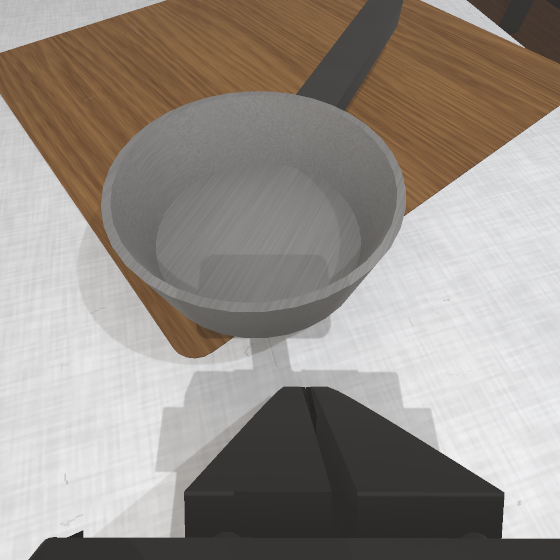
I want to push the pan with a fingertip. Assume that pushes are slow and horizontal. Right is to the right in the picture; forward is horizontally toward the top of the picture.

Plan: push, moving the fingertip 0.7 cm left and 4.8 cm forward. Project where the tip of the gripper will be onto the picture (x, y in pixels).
(285, 291)

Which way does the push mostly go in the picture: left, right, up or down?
up

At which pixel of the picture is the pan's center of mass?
(270, 199)

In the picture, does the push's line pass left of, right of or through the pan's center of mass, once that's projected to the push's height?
Through it

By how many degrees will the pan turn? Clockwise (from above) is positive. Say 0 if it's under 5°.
0
